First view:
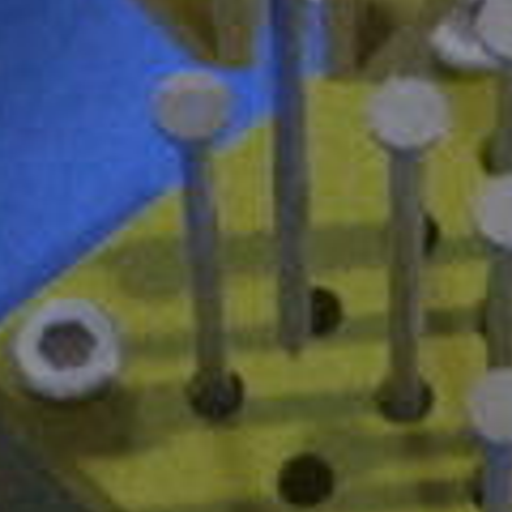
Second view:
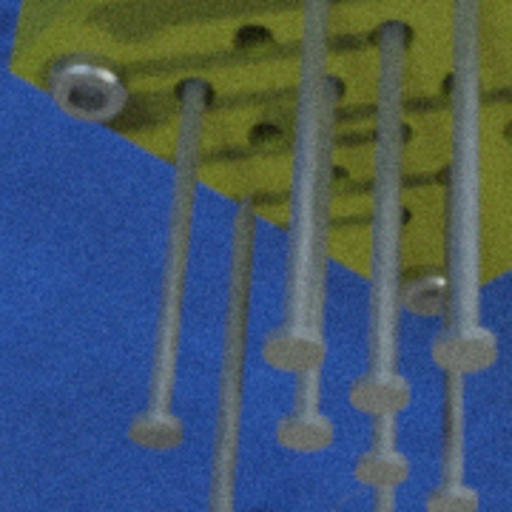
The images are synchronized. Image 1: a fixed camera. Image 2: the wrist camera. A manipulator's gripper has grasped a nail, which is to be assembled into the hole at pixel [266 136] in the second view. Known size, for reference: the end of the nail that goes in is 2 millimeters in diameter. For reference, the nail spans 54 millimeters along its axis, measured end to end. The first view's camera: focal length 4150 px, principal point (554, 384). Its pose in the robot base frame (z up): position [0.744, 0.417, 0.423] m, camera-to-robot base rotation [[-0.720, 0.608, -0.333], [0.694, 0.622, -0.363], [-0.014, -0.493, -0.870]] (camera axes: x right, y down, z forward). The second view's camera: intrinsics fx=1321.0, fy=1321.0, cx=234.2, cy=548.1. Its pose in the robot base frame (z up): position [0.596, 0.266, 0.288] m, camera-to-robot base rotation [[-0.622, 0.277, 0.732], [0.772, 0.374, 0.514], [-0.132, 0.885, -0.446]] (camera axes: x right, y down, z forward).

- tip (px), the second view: (247, 194)
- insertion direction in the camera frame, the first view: [-0.04, 0.45, 0.89]
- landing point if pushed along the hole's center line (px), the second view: (254, 110)
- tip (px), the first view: (293, 360)
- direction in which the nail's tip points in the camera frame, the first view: [-0.05, 0.48, 0.87]
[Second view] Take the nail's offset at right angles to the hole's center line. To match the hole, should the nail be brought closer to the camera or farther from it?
Farther
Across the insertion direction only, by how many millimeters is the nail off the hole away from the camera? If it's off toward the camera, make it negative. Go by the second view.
-3.3 mm
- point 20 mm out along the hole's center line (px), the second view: (250, 316)
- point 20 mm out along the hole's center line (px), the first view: (299, 331)
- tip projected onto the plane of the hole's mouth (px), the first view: (296, 430)
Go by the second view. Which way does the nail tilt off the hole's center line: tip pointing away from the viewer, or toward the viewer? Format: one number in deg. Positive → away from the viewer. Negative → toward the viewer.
+3
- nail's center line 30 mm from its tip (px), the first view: (289, 85)
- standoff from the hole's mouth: 9.5 mm
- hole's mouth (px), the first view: (305, 480)
